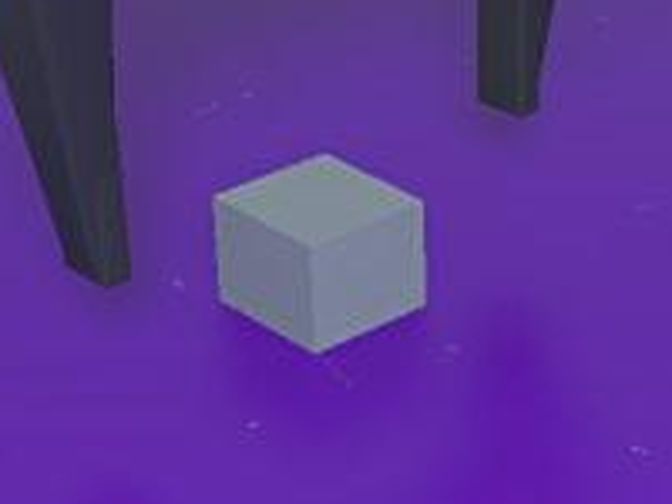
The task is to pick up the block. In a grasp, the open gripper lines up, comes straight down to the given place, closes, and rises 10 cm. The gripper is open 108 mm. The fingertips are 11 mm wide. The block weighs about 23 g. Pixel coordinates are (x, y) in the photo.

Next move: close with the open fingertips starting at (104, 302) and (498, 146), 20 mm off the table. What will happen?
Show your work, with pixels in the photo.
Way in: clear.
The fingers overlap it by 5 mm from their tips.
Width at the pads: 30 mm
Once gripped, the pads press on it head-on.
Weight: about 23 g
Center of mass: (320, 251), 1 mm horizontally from the middle of where it's gripped
The pads can hold that.
Answer: It's held firmly, and lifts cleanly.
